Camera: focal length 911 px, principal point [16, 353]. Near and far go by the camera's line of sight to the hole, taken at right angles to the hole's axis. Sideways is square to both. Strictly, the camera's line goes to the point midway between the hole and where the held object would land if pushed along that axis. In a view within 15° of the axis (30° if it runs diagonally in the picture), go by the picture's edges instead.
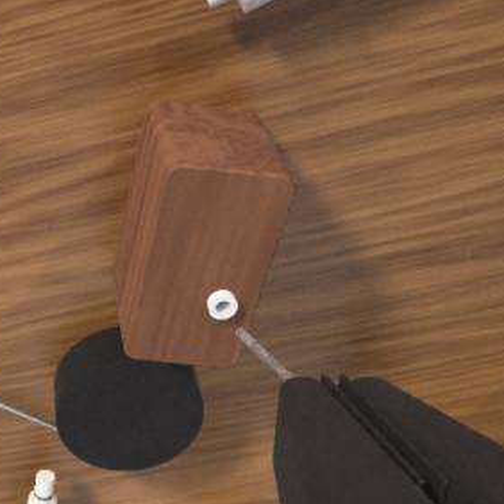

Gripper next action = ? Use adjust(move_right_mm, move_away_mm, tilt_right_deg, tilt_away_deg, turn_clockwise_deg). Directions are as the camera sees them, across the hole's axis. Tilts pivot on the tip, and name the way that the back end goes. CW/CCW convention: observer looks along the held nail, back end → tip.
adjust(-1.3, -4.8, -9, 19, 0)
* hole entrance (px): [223, 307]
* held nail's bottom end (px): [236, 329]
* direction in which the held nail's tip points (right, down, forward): [-0.02, -0.27, 0.96]
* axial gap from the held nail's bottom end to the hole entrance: 2 mm
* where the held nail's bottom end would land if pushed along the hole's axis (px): [234, 322]
